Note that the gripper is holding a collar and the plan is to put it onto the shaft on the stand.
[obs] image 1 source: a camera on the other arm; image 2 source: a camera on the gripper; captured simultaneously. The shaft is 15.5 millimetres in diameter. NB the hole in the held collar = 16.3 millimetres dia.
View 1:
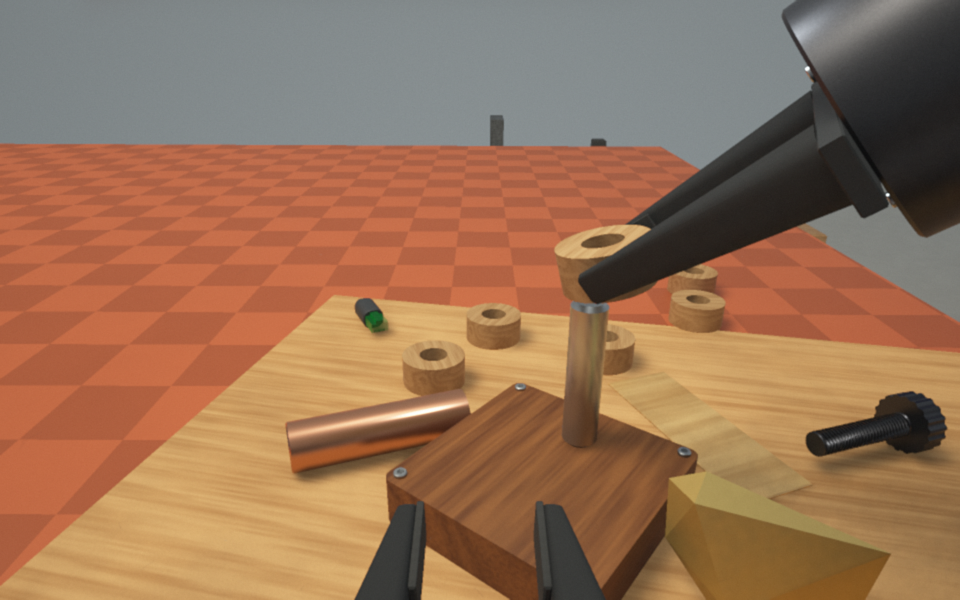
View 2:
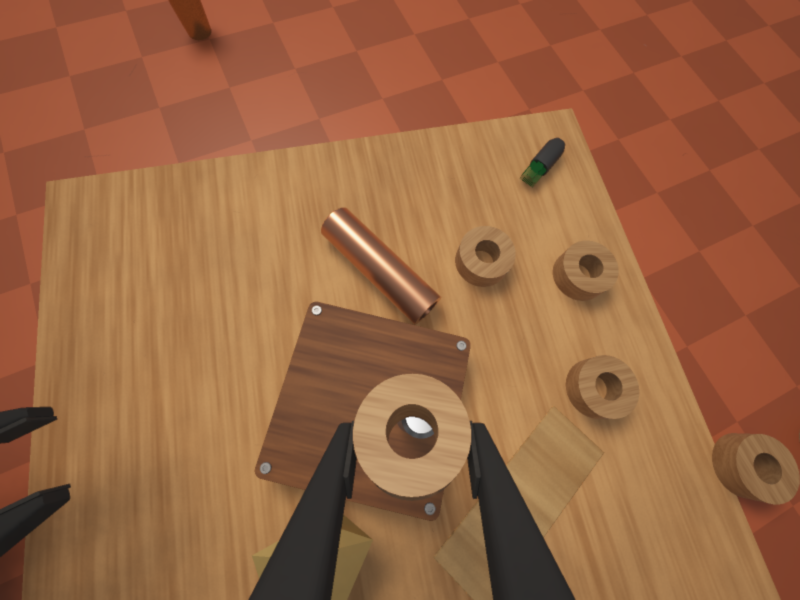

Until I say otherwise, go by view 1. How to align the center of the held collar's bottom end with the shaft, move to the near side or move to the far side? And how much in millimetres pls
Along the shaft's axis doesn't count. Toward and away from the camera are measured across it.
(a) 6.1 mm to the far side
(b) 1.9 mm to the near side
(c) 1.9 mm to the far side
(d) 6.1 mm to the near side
a
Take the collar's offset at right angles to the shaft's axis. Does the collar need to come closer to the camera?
No.
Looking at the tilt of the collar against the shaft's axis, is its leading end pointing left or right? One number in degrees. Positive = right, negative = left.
14
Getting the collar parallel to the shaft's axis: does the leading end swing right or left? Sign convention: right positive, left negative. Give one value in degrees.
-14
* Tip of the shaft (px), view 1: (590, 301)
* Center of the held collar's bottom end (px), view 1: (610, 284)
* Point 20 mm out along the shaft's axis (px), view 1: (594, 253)
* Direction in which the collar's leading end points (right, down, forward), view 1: [0.23, 0.91, 0.35]
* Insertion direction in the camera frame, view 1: [0.00, 0.92, 0.39]
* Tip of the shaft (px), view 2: (421, 417)
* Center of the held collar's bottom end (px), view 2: (412, 441)
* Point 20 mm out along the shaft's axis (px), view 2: (427, 416)
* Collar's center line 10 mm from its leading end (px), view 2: (412, 435)
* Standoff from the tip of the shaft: 10.2 mm
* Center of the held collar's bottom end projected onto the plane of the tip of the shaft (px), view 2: (410, 440)
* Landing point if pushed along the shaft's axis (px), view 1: (607, 308)
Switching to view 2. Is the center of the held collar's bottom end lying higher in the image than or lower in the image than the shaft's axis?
Lower
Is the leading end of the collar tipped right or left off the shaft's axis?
Right
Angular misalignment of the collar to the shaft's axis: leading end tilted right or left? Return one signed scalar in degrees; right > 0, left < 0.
4
